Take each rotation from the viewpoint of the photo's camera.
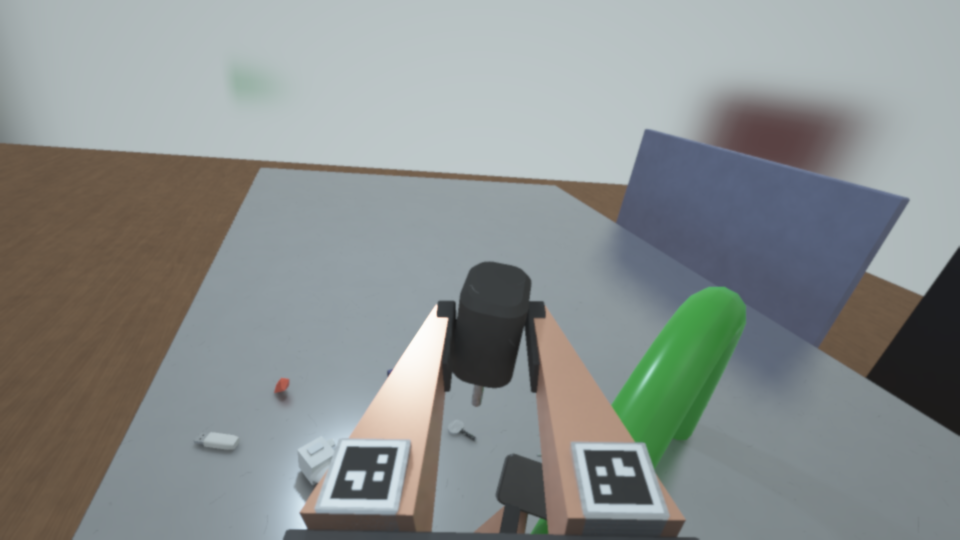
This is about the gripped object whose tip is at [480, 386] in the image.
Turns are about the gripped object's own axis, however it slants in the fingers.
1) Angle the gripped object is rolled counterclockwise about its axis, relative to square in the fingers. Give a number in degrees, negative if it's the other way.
-9

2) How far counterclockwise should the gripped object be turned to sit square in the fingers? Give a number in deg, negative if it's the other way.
+9

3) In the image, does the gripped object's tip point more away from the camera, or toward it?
away
